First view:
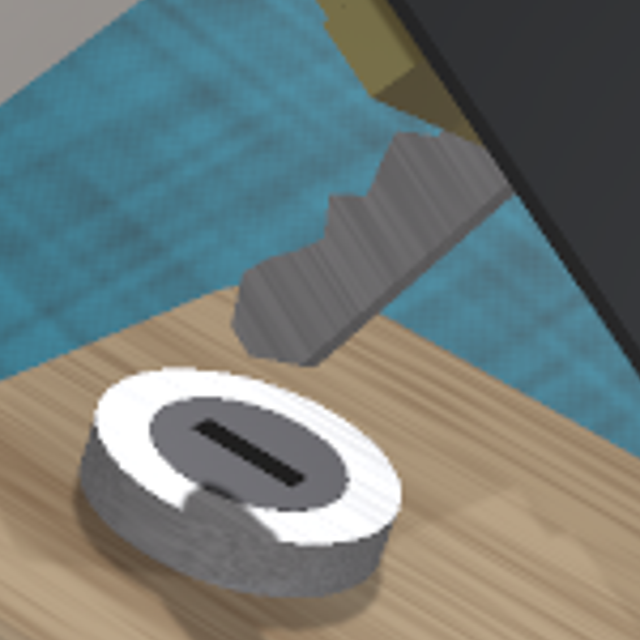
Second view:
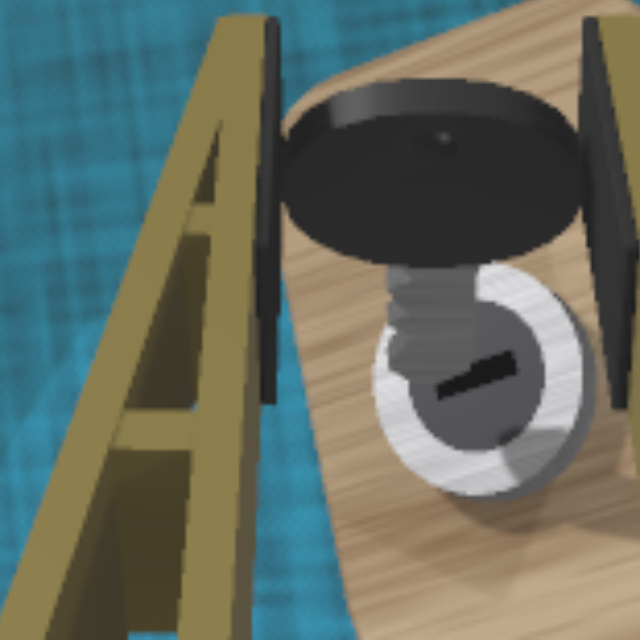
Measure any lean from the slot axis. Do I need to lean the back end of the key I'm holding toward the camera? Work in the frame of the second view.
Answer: No.
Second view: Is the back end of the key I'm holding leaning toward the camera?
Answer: Yes.
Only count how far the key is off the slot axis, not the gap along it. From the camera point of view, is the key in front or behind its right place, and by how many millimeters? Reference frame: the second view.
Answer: Behind, 1.3 mm
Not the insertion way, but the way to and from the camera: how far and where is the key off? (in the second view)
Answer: 1.3 mm too far from the camera
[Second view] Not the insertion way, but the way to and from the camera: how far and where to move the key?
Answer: 1.3 mm closer to the camera
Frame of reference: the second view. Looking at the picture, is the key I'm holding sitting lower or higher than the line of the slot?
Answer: lower
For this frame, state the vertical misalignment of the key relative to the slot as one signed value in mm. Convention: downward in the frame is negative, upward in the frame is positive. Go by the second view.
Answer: -2.1 mm
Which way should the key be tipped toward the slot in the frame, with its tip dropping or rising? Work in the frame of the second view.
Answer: rising
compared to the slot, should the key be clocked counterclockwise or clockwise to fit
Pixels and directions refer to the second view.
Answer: counterclockwise
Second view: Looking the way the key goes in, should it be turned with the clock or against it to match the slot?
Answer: Against it
